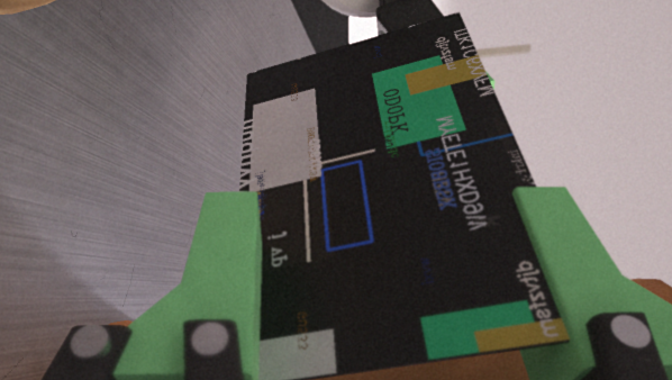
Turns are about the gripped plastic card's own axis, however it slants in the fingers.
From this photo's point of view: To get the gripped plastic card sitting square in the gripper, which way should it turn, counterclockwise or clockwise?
clockwise
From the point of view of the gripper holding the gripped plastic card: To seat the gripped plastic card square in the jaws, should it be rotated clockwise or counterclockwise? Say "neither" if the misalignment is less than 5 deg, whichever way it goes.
clockwise
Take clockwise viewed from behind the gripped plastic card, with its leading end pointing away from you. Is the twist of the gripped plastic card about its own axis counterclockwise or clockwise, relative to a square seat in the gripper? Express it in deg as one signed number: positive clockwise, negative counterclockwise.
-17
